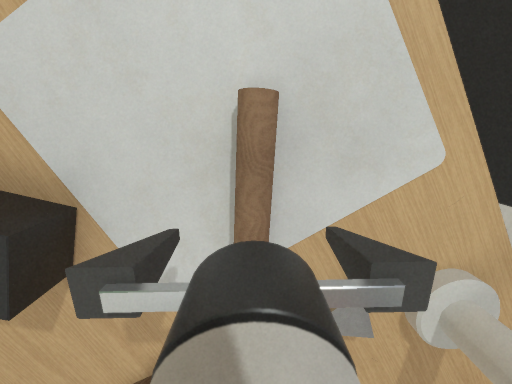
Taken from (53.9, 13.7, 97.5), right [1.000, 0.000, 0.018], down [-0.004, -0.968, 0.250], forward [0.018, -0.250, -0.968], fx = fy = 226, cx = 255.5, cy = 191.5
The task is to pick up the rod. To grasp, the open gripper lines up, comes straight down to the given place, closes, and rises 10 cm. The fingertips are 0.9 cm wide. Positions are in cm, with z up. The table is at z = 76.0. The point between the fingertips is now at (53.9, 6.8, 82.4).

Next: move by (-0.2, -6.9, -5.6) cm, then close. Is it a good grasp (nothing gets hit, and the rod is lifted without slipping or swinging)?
No.
